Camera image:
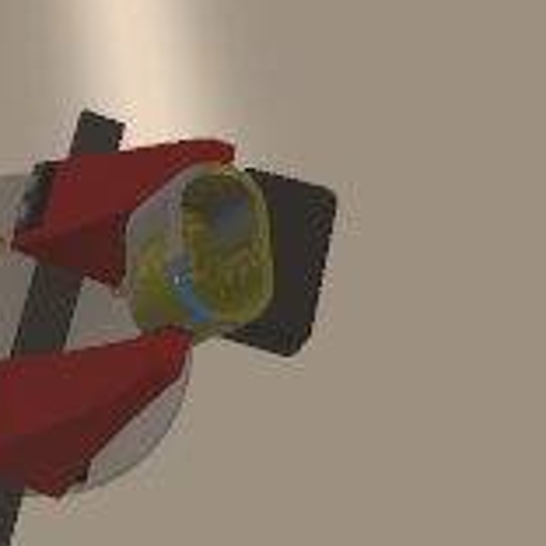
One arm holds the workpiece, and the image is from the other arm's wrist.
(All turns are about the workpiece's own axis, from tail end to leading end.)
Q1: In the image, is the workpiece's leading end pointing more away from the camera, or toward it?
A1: toward

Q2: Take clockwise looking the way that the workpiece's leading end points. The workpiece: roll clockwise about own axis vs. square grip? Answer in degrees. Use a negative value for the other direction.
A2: 16.9

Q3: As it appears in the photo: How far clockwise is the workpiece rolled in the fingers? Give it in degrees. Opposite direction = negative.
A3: -16.9

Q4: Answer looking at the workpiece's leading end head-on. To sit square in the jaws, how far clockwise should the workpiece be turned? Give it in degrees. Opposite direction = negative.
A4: 16.9
